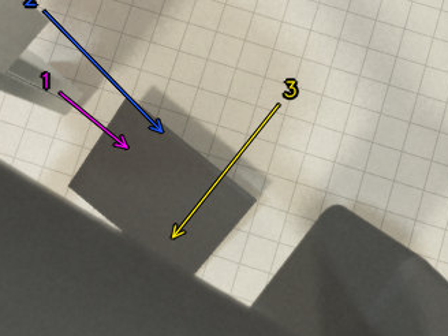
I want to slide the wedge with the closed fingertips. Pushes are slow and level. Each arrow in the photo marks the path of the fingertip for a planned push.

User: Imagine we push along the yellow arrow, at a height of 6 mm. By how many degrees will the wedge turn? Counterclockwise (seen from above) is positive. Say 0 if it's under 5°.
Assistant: -33
